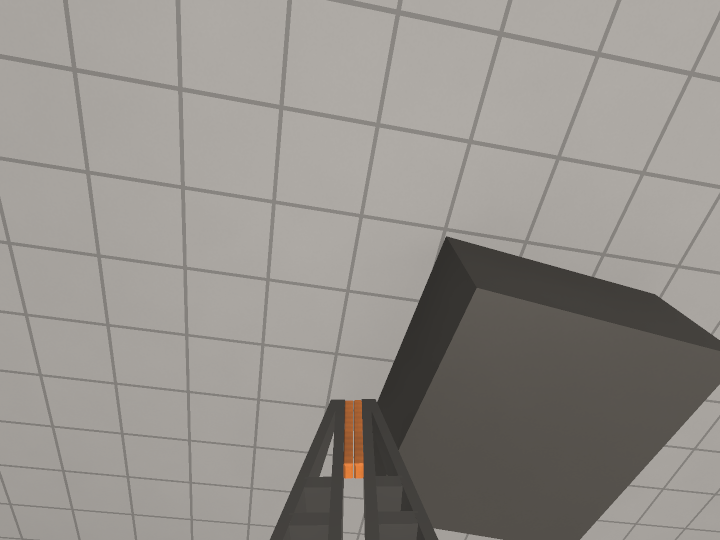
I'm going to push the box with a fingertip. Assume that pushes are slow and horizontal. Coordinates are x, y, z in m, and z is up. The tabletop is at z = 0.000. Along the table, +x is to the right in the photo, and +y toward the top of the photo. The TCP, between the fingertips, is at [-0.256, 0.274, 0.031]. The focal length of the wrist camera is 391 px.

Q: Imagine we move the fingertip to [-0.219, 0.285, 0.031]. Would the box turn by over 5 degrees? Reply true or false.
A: true

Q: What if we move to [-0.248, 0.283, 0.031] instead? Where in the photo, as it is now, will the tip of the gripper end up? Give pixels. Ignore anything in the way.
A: [378, 383]
